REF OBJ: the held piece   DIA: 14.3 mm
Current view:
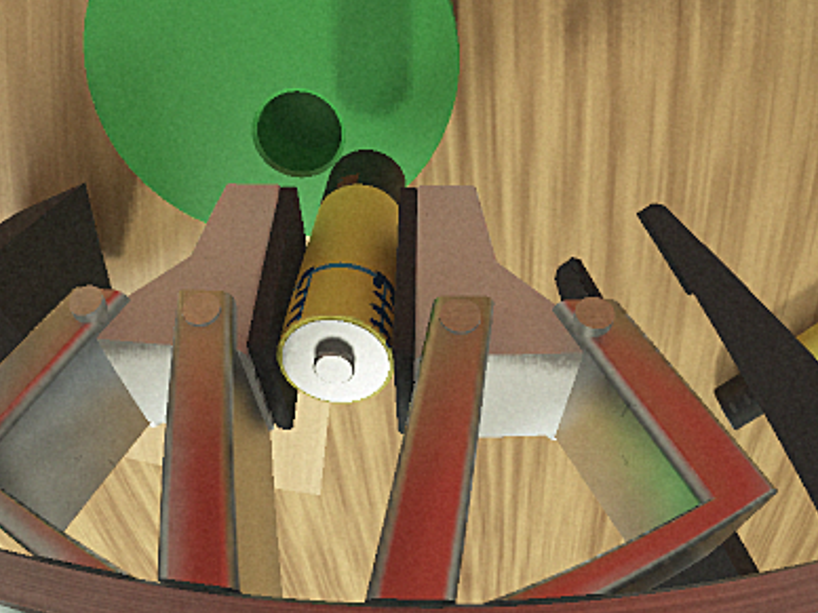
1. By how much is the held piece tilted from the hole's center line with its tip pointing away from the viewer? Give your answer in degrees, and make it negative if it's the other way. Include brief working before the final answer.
If it were straight, the held piece would be seen about 26° from end-on
It's seen about 26° from end-on
Its back end leans 26 - 26 = 0°
Final answer: 0
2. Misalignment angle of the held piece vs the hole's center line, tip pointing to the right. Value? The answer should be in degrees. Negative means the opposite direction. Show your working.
Tip at (367, 184)
50 mm back along its center line: (335, 362)
If it were straight, that would be at (335, 364)
The difference has a component of 0.6 px to the left
At about 8.35 px/mm, that's 0.6 / 8.35 = 0.1 mm
Its back end leans asin(0.1 / 50) = 0° that way
Final answer: 0
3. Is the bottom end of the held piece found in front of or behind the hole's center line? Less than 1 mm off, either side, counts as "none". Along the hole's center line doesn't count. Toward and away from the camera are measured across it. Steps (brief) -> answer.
Tip at (367, 184), hole at (298, 133)
Gap along the axis ≈ 11.1 mm
Pushed straight in, it lands at (371, 160)
Its miss has a component of 2.4 px away from the viewer
Scale that way ≈ 4.66 px/mm
Offset = 2.4 / 4.66 = 0.5 mm
Final answer: none
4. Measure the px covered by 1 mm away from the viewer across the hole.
4.7
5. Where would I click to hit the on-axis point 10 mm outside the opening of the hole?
(288, 153)
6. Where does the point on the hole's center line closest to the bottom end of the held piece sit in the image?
(287, 156)
